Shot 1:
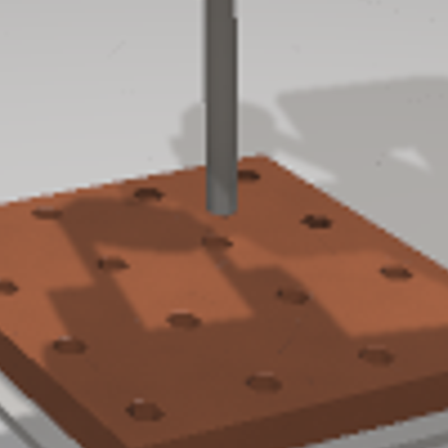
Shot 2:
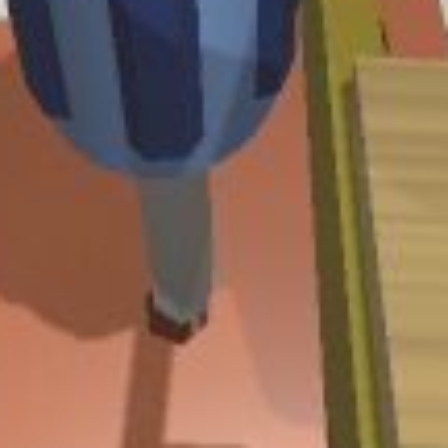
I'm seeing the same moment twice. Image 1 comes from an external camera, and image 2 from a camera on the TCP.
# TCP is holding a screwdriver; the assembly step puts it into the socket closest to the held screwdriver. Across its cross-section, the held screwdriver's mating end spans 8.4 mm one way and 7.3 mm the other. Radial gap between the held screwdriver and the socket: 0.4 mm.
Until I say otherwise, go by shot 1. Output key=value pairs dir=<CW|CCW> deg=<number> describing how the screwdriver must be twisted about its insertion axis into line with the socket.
dir=CCW deg=11
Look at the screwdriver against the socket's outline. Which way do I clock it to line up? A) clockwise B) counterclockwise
B
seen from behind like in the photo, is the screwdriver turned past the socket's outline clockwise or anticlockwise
clockwise
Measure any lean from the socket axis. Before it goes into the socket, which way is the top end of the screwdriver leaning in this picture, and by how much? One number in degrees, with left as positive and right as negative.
5°
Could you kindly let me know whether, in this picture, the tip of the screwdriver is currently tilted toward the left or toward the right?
The tip is tilted toward the right.
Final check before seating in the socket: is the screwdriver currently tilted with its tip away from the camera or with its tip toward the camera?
It is tilted with its tip 3° toward the camera.
